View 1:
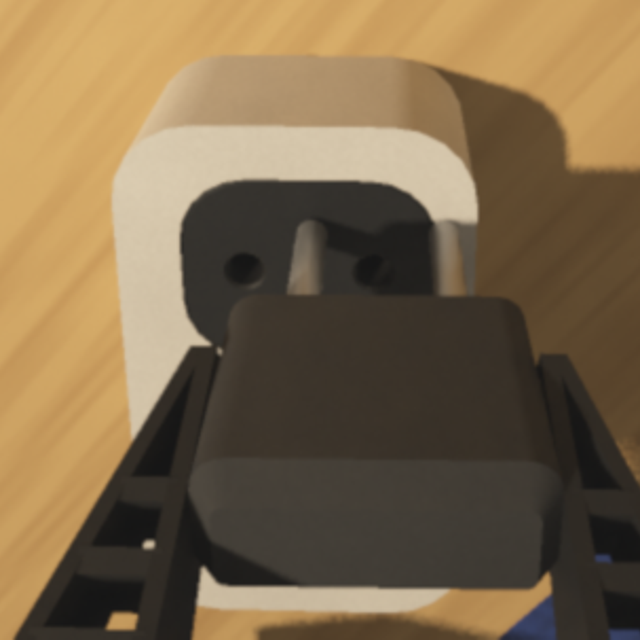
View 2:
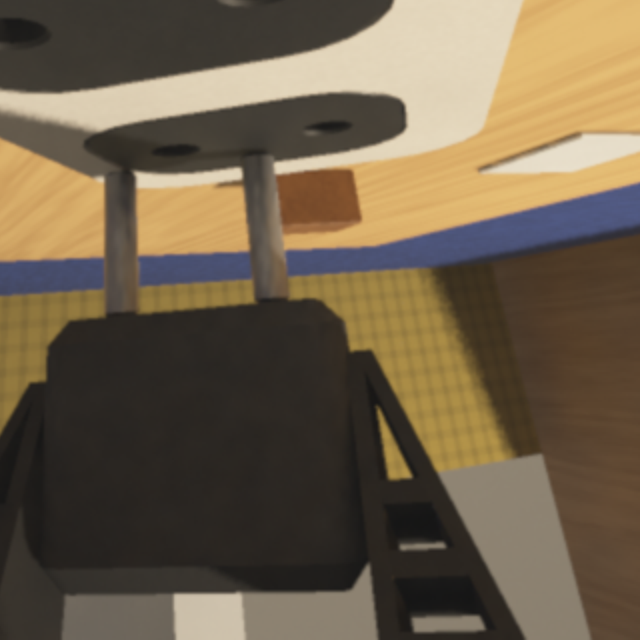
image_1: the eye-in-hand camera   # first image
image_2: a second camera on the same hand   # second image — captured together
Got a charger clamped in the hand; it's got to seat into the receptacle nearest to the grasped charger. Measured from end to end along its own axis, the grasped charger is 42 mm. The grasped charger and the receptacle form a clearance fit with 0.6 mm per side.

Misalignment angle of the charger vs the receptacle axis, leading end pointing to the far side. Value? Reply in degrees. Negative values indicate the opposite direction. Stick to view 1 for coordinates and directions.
-1
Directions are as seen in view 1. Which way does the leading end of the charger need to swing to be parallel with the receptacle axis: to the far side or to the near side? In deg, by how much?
far side, 1 degree
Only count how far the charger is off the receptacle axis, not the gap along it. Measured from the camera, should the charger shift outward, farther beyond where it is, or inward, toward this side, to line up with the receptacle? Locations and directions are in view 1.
Outward
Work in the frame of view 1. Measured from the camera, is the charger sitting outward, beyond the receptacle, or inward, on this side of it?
Inward
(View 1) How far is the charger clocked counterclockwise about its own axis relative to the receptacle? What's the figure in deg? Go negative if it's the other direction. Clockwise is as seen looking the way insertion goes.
0
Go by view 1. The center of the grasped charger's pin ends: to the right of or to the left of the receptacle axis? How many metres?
right, 0.010 m
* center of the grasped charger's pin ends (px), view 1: (378,231)
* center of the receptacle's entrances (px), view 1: (309,272)
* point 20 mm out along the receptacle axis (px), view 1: (291,393)
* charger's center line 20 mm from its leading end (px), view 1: (377,348)
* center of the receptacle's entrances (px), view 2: (249,139)
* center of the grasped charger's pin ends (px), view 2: (187,164)
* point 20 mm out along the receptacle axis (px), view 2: (271,327)
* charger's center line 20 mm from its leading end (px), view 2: (197,337)
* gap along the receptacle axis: 0.000 m
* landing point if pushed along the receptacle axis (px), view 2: (186,162)
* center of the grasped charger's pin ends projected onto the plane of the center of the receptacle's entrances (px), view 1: (378,230)
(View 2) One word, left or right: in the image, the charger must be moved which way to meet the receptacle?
right
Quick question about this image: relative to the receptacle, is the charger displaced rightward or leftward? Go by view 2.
It's displaced leftward.
